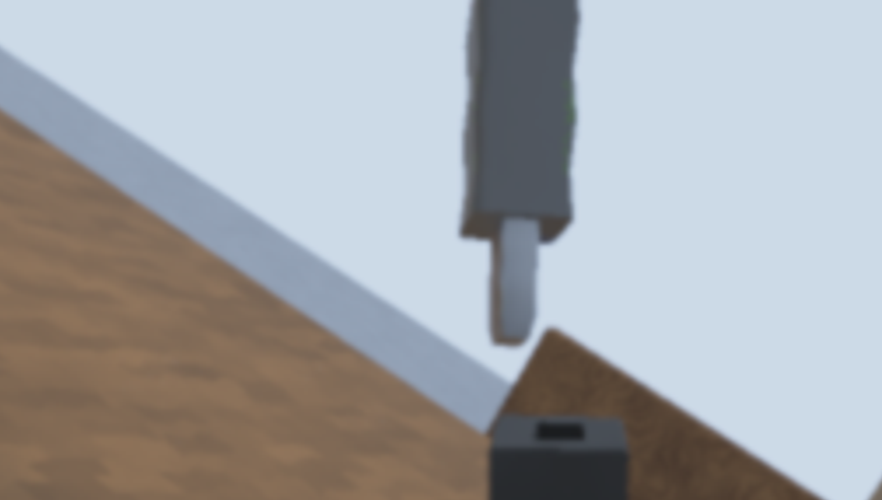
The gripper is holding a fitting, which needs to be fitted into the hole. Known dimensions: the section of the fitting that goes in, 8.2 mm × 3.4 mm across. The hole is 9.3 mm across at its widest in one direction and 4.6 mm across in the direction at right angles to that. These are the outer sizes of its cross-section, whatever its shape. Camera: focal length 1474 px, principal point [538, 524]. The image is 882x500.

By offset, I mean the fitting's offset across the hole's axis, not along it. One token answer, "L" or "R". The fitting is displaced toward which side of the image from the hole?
L

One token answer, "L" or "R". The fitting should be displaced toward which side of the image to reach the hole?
R

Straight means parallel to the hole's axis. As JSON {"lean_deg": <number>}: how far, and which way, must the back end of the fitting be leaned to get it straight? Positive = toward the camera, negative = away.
{"lean_deg": 15}
